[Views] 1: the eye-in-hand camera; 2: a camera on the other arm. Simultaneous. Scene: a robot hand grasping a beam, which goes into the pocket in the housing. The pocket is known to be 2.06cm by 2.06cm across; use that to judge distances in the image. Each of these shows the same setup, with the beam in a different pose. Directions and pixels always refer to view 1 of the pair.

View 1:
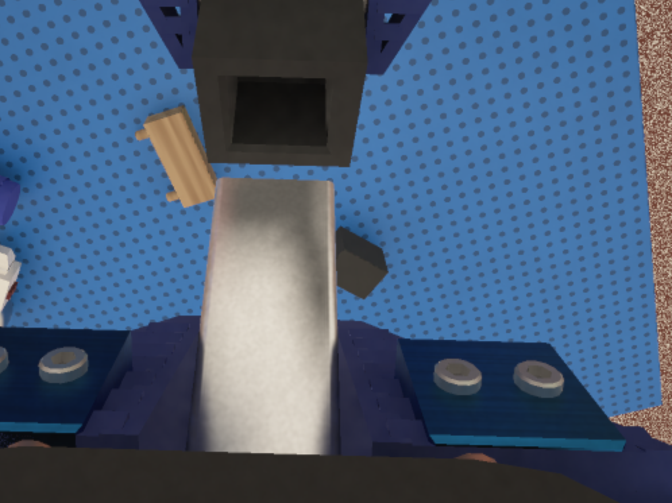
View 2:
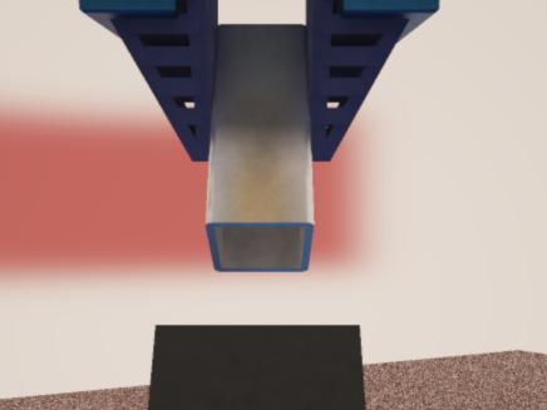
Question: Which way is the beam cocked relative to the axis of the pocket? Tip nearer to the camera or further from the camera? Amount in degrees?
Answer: 0.0°

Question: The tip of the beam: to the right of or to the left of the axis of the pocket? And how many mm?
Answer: 0.0 mm
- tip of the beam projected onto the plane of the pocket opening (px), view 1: (279, 118)
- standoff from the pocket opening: 22.2 mm

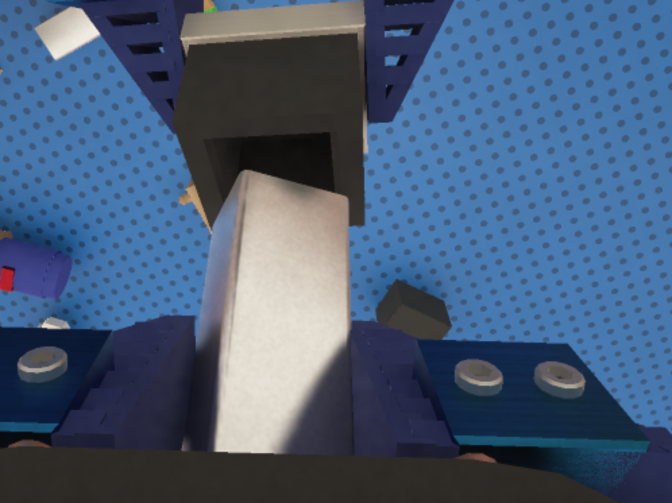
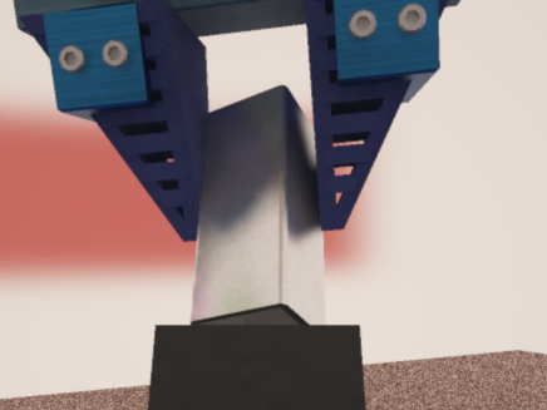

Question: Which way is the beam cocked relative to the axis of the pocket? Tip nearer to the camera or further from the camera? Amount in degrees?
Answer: nearer, 1.7°

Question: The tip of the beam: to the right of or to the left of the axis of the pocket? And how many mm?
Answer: right, 0.5 mm
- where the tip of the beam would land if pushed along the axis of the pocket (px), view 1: (279, 189)
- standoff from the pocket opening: 5.9 mm

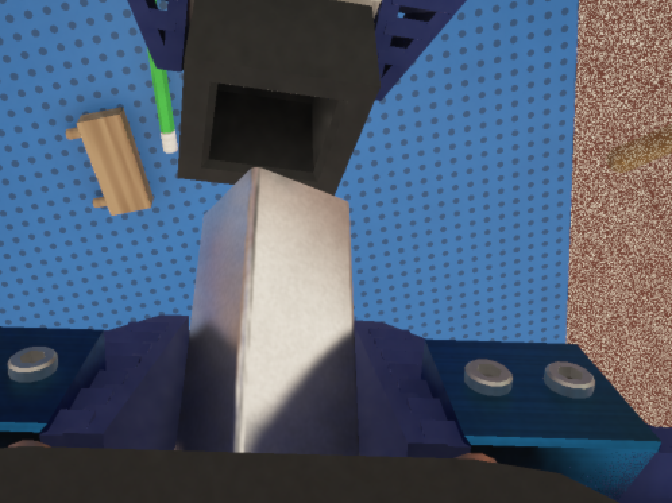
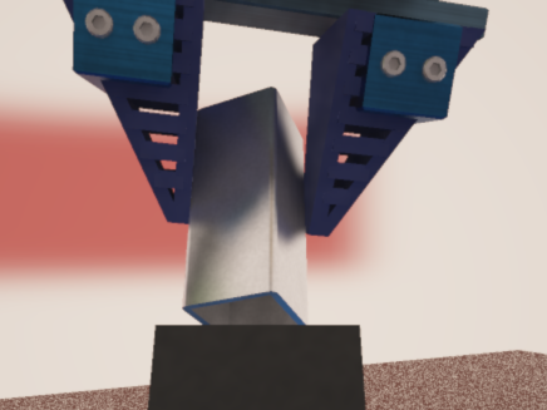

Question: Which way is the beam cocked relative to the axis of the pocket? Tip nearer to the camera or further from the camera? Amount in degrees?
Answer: nearer, 1.6°

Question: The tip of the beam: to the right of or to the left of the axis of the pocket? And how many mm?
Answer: right, 1.6 mm
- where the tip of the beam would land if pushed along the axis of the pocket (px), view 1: (276, 165)
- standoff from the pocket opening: 10.5 mm

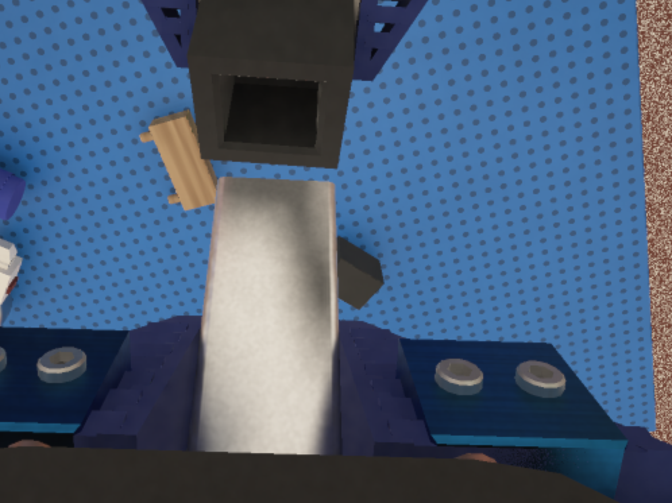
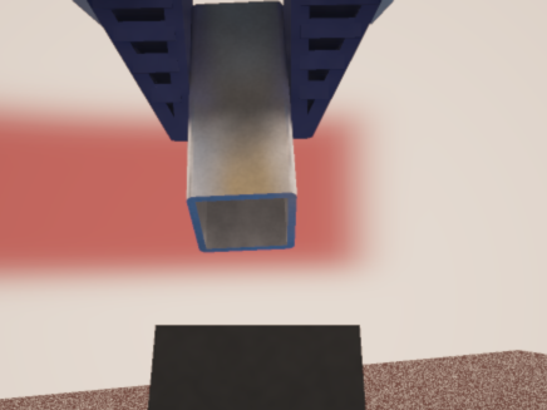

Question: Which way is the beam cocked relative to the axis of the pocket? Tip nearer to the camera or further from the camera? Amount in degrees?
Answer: nearer, 1.0°

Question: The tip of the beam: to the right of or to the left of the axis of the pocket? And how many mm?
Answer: right, 2.9 mm
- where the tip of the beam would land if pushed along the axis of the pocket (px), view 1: (284, 107)
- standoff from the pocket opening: 25.6 mm

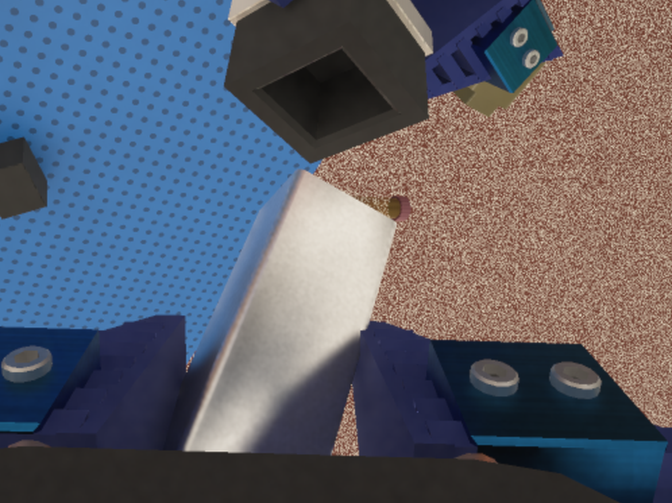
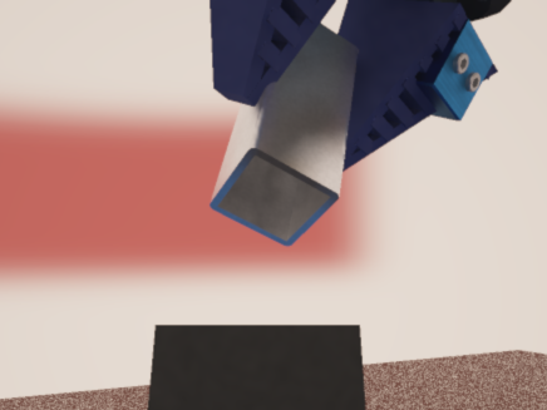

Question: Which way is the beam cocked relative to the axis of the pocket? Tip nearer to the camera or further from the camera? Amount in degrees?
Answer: further, 1.0°

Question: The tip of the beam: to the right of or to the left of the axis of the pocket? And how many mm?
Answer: right, 0.8 mm
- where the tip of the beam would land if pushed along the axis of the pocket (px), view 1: (331, 91)
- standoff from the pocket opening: 31.5 mm

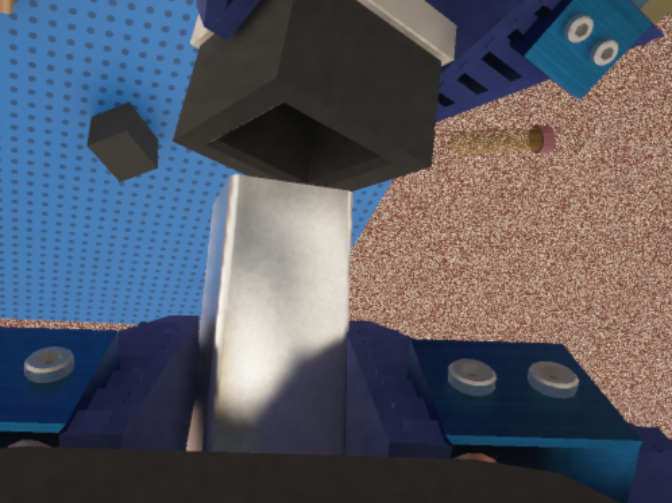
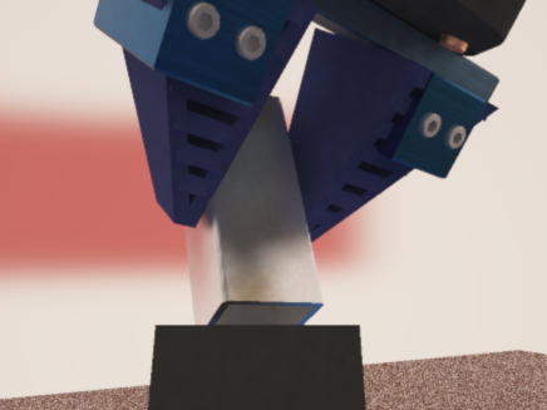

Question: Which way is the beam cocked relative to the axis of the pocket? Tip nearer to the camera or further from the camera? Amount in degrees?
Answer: nearer, 5.1°

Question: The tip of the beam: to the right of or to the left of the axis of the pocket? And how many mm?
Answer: left, 1.4 mm
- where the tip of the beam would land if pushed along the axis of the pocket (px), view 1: (286, 159)
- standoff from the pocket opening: 7.6 mm
